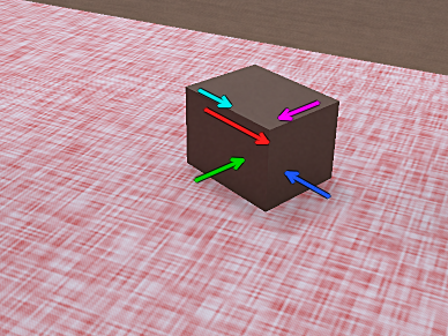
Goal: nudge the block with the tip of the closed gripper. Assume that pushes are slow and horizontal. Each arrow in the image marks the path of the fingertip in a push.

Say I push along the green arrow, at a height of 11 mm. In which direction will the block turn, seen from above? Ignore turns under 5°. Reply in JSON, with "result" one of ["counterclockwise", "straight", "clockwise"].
{"result": "straight"}
